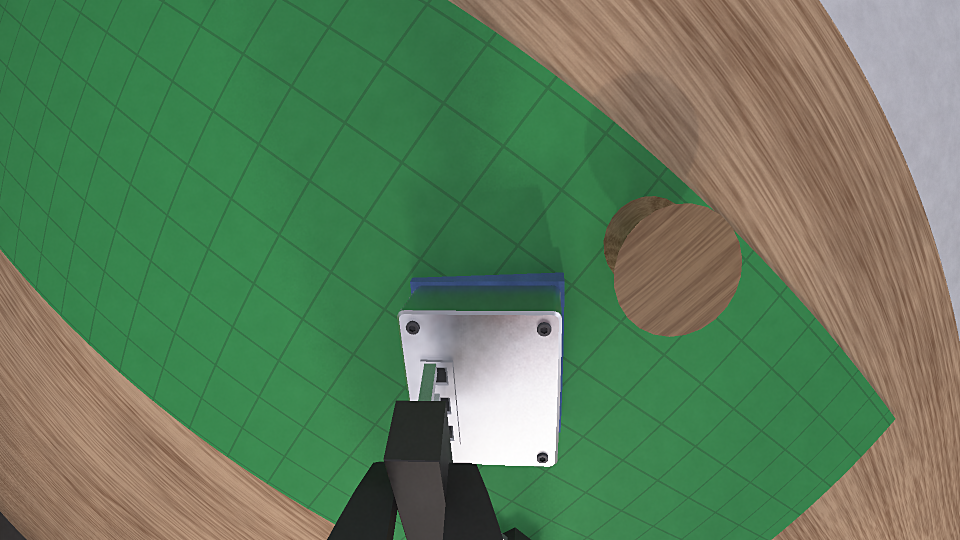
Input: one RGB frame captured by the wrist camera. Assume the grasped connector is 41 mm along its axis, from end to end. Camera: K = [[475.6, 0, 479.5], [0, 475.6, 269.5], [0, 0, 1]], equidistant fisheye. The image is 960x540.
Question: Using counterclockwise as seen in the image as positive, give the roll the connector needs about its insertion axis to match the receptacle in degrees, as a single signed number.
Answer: 1.6

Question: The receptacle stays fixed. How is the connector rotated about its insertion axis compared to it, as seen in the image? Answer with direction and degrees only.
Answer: clockwise 1.6 degrees

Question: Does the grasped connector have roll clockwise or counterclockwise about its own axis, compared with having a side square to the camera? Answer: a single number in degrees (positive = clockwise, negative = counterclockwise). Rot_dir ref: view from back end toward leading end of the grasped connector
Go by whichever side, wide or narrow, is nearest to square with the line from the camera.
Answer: -10.6

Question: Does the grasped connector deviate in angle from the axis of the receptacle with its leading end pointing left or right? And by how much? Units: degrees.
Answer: 9.5° left

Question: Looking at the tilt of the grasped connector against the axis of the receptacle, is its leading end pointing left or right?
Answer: Left

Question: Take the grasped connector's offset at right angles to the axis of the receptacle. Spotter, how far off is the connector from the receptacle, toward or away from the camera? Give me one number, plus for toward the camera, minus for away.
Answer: +10 mm

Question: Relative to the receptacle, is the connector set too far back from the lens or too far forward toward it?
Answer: Too far forward toward the lens, 10 mm.

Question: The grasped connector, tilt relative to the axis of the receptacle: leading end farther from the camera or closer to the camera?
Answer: Closer

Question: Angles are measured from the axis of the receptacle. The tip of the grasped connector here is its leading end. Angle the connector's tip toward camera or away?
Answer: away

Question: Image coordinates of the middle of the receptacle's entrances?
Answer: (440, 405)

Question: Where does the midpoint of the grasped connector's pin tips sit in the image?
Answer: (434, 397)

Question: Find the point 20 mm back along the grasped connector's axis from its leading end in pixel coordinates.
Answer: (428, 444)

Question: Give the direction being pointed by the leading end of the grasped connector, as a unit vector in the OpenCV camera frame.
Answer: [0.01, -0.46, 0.89]

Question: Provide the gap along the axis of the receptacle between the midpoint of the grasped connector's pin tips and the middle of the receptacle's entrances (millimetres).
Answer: 11

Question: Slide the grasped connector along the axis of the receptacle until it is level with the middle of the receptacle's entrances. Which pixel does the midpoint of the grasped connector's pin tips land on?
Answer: (441, 379)
